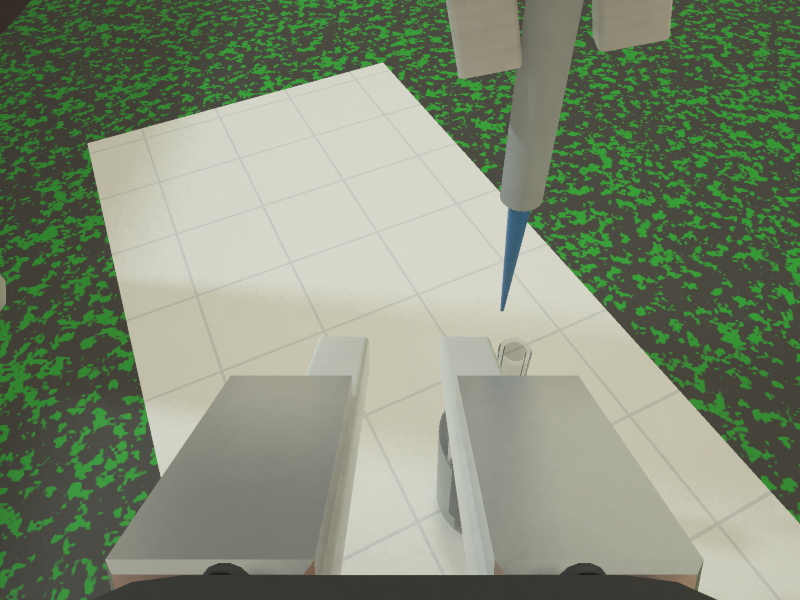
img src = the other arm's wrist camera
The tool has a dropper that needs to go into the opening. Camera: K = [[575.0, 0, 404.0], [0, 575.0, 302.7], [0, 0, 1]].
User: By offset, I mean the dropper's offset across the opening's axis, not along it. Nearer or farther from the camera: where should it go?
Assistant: nearer

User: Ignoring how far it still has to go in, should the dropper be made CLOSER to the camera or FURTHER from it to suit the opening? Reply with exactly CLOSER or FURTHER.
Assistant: CLOSER

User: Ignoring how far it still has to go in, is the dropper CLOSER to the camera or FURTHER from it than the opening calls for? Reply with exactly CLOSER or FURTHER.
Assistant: FURTHER

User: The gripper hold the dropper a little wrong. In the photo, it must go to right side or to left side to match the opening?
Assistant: Right side

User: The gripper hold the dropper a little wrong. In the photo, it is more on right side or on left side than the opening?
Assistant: Left side
